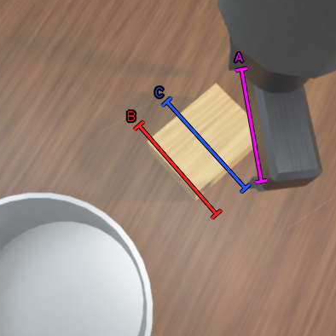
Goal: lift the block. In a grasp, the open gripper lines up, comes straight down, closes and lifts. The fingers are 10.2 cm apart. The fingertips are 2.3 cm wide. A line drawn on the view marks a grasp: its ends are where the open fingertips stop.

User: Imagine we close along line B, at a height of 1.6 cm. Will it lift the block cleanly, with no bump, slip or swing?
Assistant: Yes.
